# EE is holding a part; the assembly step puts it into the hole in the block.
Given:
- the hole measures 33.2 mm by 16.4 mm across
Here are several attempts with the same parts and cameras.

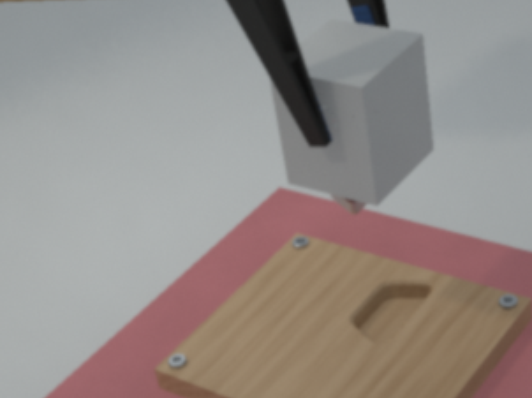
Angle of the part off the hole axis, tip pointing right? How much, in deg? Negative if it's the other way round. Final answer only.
0
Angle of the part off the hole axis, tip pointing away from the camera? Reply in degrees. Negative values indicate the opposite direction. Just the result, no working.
0
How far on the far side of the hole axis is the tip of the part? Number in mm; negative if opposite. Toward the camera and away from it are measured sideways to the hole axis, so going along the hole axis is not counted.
-2.2
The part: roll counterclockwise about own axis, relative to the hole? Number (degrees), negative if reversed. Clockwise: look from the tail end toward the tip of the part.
0
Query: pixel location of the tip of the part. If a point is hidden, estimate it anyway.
(364, 186)
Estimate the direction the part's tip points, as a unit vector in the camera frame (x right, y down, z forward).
[0.15, 0.81, 0.57]

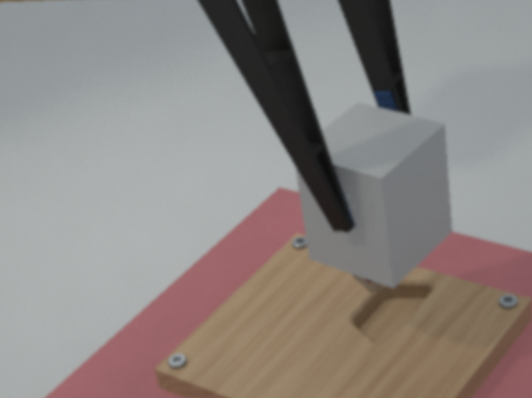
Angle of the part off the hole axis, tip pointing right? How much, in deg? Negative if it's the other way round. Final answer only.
-1
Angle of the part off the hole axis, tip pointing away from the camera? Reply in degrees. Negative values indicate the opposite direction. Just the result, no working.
0
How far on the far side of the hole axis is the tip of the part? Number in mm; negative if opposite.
-6.5
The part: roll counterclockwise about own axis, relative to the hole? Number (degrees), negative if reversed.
-3
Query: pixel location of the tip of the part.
(383, 263)
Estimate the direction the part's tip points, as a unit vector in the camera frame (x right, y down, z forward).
[0.13, 0.81, 0.57]

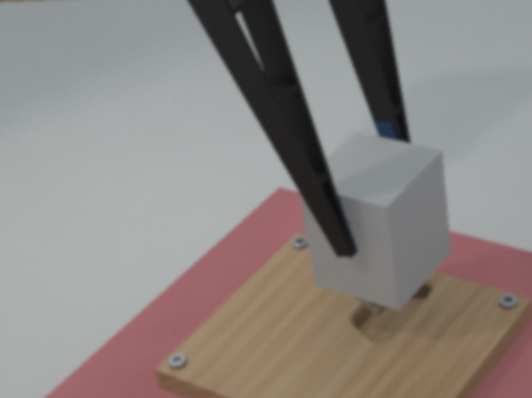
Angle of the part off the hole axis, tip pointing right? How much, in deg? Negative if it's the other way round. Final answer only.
0
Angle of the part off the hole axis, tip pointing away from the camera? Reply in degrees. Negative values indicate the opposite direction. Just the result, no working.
0
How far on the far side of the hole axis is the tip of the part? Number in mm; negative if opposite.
0.0
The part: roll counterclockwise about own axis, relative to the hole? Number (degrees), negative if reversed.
0
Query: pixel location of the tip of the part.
(385, 285)
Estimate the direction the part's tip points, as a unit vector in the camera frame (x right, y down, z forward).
[0.15, 0.81, 0.57]

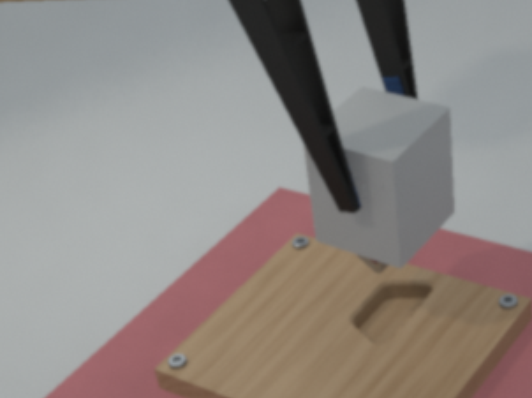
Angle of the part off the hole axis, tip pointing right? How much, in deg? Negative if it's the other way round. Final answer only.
-2
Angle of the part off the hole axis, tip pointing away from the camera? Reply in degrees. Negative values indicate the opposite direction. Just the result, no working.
1
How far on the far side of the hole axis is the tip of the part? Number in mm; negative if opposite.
3.3
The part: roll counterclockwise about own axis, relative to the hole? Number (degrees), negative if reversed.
-1
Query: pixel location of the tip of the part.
(387, 244)
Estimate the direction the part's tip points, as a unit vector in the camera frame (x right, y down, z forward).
[0.11, 0.80, 0.59]

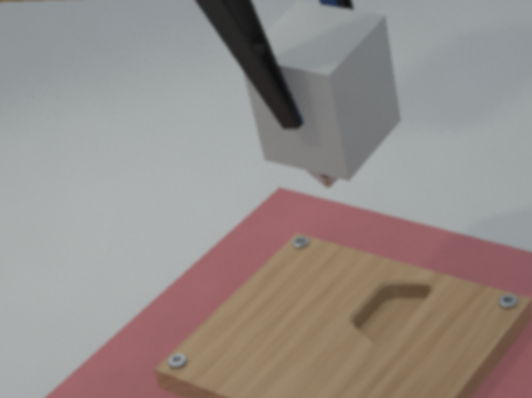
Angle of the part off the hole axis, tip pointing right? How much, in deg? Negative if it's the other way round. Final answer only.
2
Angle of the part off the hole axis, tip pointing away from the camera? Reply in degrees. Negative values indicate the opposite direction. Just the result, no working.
5
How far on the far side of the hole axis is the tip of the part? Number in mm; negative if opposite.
20.4
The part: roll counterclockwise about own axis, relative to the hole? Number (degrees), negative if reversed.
1
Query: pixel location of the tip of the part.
(336, 157)
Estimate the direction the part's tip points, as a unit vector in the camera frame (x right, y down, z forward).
[0.18, 0.75, 0.64]

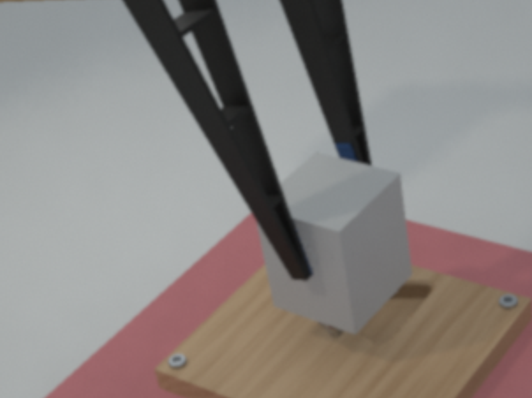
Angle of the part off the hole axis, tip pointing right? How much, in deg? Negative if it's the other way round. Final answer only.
0
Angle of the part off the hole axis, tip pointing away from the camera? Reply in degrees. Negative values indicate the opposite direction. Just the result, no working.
0
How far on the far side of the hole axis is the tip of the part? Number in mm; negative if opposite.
-6.4
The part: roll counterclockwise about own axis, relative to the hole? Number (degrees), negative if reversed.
-1
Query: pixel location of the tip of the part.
(346, 307)
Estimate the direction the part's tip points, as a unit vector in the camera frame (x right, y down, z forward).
[0.15, 0.81, 0.57]

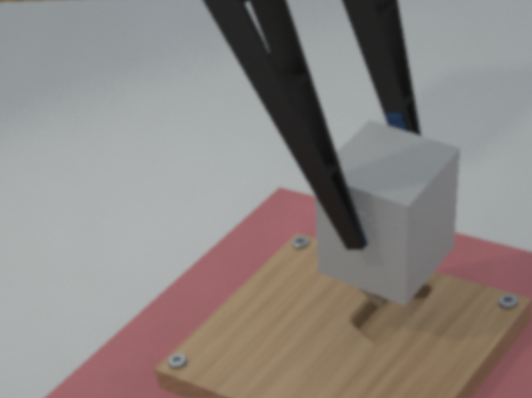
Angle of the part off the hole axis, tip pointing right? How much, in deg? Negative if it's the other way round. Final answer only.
-6
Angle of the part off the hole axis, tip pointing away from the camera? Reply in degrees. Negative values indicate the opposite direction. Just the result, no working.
4
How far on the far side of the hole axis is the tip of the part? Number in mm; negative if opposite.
-0.1
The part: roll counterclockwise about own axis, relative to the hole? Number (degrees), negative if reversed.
2
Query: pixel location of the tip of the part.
(386, 275)
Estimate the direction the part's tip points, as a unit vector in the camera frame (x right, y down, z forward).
[0.04, 0.77, 0.64]

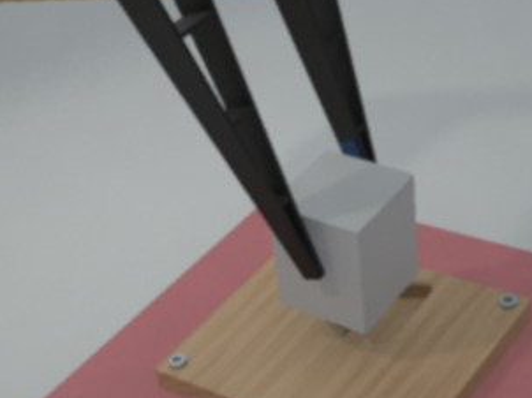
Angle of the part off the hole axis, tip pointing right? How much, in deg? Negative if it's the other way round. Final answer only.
-3
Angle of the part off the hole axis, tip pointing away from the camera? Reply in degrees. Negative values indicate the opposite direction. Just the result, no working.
2
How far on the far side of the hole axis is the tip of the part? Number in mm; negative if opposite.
-6.3
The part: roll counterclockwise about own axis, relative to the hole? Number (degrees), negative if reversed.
1
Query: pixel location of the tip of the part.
(351, 305)
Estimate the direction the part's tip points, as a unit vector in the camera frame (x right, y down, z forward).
[0.09, 0.79, 0.60]
